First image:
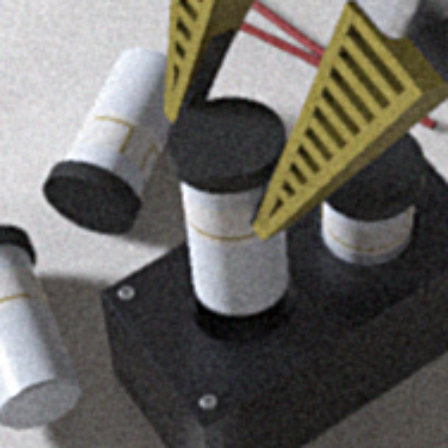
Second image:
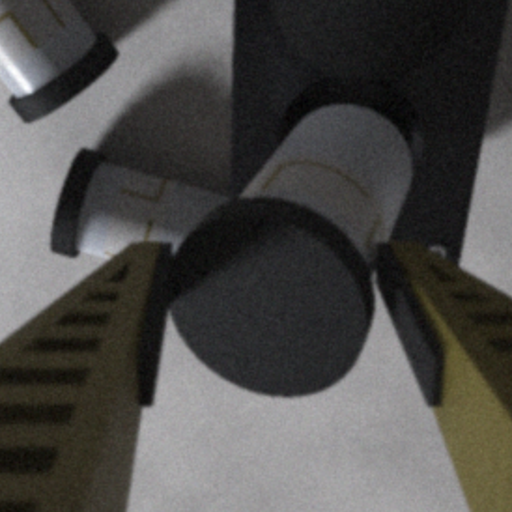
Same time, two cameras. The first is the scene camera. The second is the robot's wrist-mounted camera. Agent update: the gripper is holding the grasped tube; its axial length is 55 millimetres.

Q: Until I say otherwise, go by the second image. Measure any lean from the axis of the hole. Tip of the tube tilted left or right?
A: Right

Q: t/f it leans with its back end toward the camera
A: true

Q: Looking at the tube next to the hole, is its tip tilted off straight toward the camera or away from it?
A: Its tip is tilted off away from the camera.
